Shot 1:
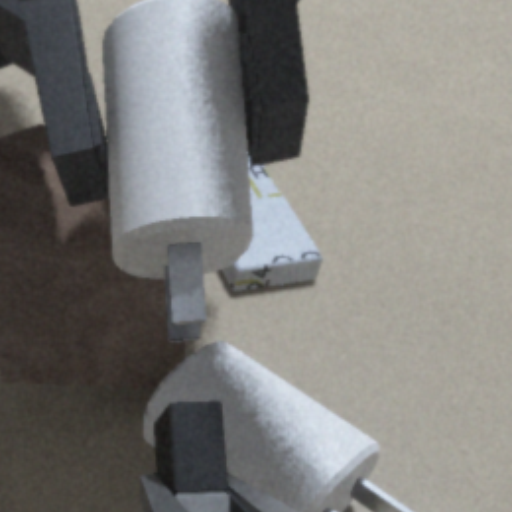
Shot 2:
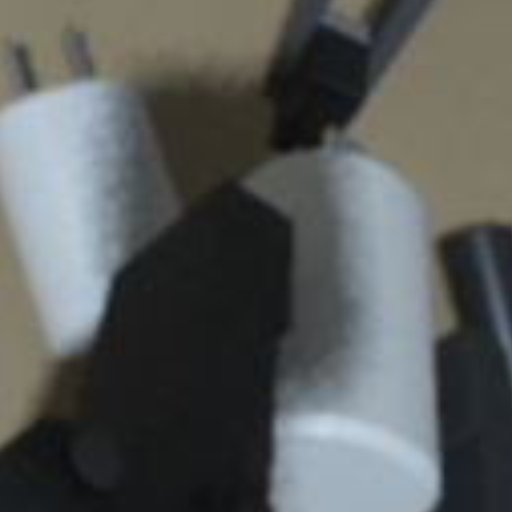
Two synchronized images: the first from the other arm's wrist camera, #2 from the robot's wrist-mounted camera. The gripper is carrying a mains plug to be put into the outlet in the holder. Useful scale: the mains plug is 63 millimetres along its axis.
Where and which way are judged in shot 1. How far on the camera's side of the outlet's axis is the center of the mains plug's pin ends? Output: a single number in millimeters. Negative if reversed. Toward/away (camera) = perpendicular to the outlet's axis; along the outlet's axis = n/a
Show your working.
Shot 1: tip at (186, 332), outlet at (185, 411)
Shot 2: tip at (320, 164), outlet at (315, 124)
Let g be the gap along the axis, d the offset away from shot 1's camera, and s the offset to the right in shot 1
s ≈ 1.2 mm
In shot 1 it looks 15.6 mm out along the axis: 0.98 g - 0.21 d = 15.6
In shot 2 it looks 6.1 mm out along the axis: 0.61 g + 0.64 d - 0.47 s = 6.1
Solving: g = 15.1 mm, d = -4.0 mm
Answer: 4.0
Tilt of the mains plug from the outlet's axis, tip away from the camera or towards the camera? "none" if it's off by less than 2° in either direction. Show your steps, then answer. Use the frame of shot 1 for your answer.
Tip at (186, 332)
50 mm back along its center line: (171, 94)
If it were straight, that would be at (169, 100)
The difference has a component of 5.7 px towards the camera
At about 2.61 px/mm, that's 5.7 / 2.61 = 2.2 mm
Its back end leans asin(2.2 / 50) = 3° that way, so its tip points away from the camera
Answer: Away
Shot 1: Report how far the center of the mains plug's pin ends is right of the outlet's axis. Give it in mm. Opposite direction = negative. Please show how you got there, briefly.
Tip at (186, 332), outlet at (185, 411)
Gap along the axis ≈ 15.1 mm
Pushed straight in, it lands at (192, 407)
Its miss has a component of 6.4 px right
Scale that way ≈ 5.23 px/mm
Offset = 6.4 / 5.23 = 1.2 mm
Answer: 1.2
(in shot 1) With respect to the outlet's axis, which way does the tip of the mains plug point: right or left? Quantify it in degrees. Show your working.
Tip at (186, 332)
50 mm back along its center line: (171, 94)
If it were straight, that would be at (169, 100)
The difference has a component of 2.3 px right
At about 5.01 px/mm, that's 2.3 / 5.01 = 0.5 mm
Its back end leans asin(0.5 / 50) = 1° that way, so its tip points left
Answer: Left, 1°
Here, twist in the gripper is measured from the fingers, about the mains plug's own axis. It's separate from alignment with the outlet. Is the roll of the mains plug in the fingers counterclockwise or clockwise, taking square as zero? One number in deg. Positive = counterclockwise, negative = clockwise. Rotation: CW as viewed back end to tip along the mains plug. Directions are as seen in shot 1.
6
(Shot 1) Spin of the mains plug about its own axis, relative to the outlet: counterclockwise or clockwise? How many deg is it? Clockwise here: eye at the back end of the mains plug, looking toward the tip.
Clockwise, 7°
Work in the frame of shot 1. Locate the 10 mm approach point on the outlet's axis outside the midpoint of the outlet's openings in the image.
(182, 363)
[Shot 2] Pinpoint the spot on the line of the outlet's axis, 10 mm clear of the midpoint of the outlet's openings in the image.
(311, 161)
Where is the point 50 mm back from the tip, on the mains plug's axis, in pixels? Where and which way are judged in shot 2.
(303, 421)
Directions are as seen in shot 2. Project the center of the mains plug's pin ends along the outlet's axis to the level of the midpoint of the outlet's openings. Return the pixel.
(325, 107)
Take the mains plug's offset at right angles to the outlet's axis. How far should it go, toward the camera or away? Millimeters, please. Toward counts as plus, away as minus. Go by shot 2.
-3.9 mm
